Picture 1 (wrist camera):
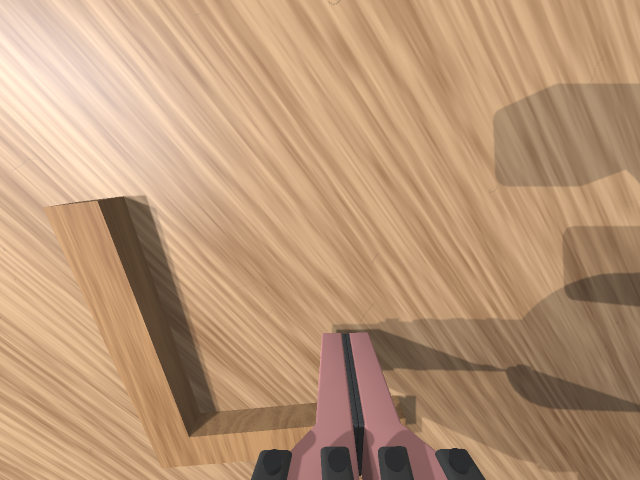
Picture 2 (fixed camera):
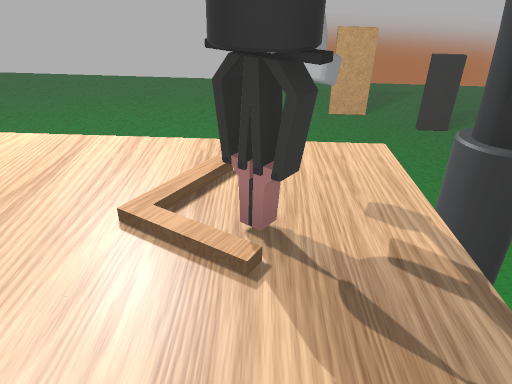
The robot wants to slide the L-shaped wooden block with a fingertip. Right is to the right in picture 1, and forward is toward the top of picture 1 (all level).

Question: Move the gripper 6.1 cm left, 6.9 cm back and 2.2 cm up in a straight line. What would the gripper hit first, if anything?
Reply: Nothing
